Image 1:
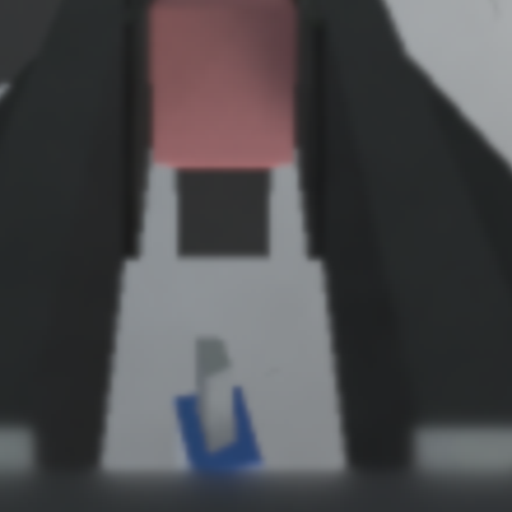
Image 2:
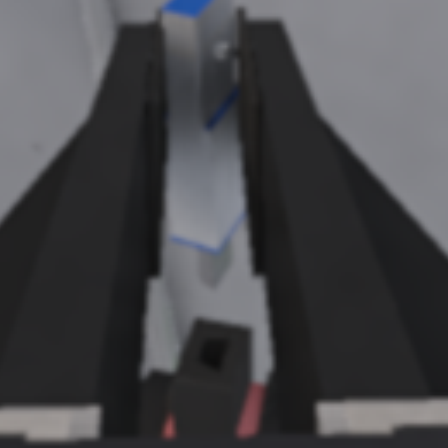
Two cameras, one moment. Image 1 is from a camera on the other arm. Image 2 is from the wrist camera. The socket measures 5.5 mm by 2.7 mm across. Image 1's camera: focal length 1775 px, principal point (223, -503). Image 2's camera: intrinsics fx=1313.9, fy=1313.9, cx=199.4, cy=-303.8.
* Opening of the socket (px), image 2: (213, 350)

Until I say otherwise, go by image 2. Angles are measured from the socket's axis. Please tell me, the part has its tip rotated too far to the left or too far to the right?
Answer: Too far to the right.
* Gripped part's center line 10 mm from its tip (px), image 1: (218, 462)
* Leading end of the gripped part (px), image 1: (214, 354)
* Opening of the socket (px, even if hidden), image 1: (223, 216)
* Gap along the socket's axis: 11.5 mm

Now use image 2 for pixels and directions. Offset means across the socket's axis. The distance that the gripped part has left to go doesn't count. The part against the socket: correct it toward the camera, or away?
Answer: away

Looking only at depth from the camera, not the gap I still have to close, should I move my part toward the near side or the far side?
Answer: Toward the far side.
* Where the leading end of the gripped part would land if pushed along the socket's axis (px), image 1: (213, 229)
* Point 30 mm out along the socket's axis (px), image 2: (209, 117)

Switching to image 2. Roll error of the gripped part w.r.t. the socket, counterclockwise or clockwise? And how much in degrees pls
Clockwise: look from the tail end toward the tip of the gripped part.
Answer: Clockwise, 12°

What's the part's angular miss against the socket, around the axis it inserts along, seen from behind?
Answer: 12 degrees clockwise
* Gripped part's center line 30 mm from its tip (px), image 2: (199, 33)
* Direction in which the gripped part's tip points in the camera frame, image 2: [0.05, 0.95, 0.30]
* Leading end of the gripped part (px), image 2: (214, 274)

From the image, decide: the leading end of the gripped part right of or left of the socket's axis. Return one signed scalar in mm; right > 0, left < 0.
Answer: 0.3
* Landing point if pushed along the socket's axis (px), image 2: (216, 361)
